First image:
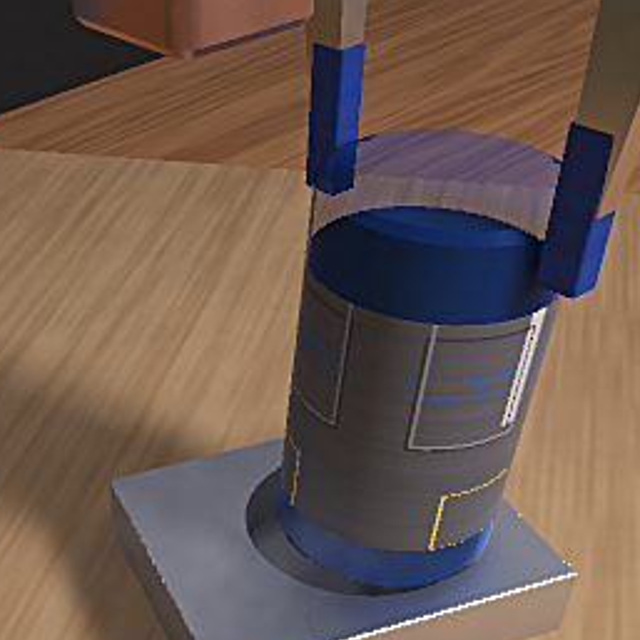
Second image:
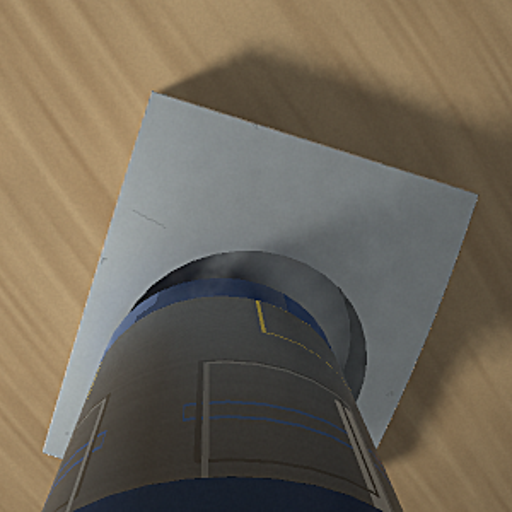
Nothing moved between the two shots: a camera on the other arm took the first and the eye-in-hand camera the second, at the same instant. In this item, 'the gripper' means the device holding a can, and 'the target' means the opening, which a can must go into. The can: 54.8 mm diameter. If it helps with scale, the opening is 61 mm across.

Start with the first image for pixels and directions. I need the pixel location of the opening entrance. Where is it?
x=360, y=517
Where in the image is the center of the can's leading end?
x=380, y=520
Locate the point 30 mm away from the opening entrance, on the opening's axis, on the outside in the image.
x=371, y=423
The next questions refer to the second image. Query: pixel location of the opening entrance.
x=241, y=372
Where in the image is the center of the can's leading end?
x=218, y=382
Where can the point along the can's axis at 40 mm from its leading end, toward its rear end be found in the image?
x=220, y=486
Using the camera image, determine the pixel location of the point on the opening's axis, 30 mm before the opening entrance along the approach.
x=254, y=438
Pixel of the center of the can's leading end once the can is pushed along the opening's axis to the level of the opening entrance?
x=218, y=379
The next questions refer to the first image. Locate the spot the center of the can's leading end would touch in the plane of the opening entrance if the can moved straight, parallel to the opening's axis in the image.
x=380, y=525
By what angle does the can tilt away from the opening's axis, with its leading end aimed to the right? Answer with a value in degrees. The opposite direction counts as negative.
-3
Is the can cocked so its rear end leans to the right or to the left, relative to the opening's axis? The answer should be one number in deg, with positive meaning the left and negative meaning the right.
-3
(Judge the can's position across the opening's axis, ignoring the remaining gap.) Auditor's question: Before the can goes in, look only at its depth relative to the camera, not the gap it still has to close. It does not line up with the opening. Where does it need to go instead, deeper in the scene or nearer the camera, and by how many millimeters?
Deeper in the scene, 2.3 mm
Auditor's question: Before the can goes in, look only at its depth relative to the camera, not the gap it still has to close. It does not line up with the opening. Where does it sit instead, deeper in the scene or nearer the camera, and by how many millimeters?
Nearer the camera, 2.3 mm
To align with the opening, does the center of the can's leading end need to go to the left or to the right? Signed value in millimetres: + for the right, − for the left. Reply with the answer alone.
-5.4
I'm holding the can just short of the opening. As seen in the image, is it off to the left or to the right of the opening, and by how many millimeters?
To the right, 5.4 mm
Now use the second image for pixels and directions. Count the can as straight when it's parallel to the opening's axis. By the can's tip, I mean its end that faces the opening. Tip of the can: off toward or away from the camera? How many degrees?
Toward, 2°
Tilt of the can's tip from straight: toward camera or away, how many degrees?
Toward, 2°
